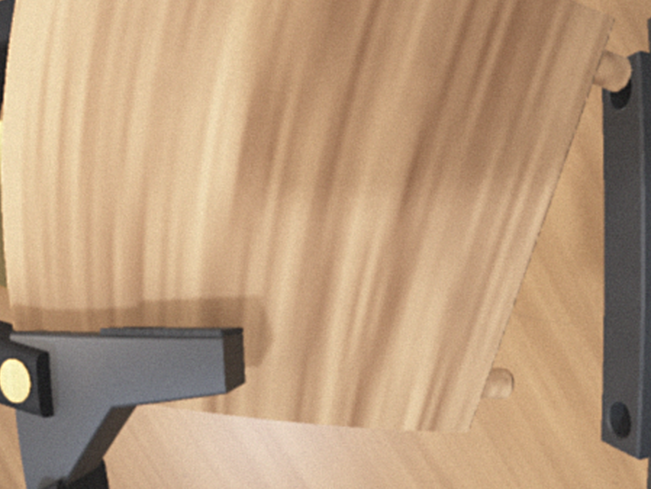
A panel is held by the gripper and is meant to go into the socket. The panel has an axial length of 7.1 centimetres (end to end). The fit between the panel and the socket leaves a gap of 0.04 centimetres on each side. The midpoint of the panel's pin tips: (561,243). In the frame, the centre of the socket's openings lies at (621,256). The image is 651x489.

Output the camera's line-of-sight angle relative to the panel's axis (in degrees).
60 degrees

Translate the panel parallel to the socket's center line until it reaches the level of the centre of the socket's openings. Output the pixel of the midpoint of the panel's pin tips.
(613,243)

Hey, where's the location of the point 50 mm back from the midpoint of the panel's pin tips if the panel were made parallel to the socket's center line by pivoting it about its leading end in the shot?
(168,242)

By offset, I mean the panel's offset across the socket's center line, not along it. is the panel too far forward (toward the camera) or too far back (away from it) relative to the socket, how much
too far back, 2 mm

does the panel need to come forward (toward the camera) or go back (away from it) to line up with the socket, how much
forward, 2 mm

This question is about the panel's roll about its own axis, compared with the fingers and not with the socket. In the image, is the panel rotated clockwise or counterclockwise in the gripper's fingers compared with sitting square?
clockwise

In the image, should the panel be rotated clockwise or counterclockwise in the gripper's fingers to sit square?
counterclockwise

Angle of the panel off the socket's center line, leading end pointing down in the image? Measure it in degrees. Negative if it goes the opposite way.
9

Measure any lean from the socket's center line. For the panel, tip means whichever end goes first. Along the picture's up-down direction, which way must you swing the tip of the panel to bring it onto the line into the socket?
Upward

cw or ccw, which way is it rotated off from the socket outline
cw

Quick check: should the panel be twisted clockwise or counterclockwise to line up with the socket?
counterclockwise

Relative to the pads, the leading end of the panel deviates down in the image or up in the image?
Down

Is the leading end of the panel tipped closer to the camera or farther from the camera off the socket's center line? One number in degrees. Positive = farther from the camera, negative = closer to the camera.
0

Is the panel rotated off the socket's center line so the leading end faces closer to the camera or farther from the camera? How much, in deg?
0 degrees

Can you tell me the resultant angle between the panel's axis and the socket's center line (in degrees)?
9 degrees
